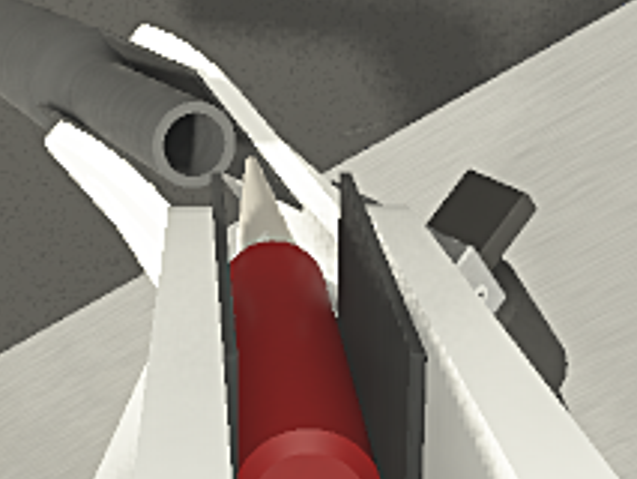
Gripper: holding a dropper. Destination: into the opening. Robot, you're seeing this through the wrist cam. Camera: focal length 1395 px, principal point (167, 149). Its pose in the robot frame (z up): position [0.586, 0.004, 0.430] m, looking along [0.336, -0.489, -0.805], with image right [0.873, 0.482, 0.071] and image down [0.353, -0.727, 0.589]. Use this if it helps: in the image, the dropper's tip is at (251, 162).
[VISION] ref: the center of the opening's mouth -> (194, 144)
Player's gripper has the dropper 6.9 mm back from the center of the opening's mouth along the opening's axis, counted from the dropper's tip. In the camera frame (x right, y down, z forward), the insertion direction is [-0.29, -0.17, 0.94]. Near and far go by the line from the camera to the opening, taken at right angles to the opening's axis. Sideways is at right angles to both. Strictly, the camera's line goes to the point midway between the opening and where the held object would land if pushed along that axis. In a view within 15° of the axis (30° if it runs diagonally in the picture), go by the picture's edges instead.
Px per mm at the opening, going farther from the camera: 8.2
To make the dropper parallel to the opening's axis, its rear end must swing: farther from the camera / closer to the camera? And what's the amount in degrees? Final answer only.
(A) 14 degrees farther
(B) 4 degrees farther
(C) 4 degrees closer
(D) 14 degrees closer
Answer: A
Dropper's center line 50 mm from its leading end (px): (280, 337)
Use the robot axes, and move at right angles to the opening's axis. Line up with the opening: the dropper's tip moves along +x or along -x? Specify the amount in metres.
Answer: -x, 0.0044 m
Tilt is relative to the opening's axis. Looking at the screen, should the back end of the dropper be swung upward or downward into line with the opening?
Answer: upward
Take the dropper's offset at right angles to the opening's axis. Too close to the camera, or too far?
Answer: Too far.
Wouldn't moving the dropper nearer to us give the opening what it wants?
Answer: Yes
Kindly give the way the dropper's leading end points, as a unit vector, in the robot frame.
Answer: [0.25, -0.28, -0.93]
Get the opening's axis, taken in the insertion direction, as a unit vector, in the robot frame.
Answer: [0.00, -0.48, -0.88]
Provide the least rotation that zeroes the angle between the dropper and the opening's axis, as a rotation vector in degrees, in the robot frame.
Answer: [-11, 13, -7]
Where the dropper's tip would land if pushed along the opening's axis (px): (230, 151)
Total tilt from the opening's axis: 18 degrees
